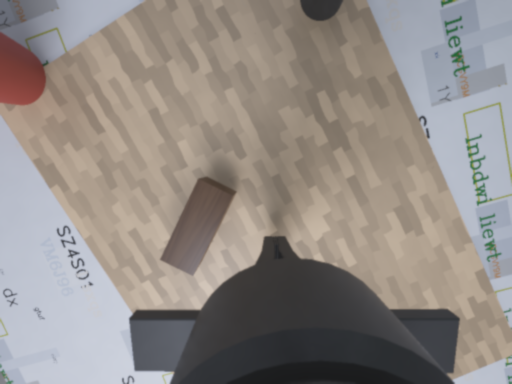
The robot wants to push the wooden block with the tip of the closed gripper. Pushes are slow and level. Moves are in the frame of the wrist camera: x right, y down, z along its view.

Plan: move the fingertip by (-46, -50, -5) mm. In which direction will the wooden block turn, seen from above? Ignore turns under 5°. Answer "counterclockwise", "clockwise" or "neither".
counterclockwise

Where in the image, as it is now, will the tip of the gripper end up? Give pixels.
(217, 187)

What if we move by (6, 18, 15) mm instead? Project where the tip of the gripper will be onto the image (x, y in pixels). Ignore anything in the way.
(280, 264)

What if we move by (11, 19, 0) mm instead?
(288, 271)
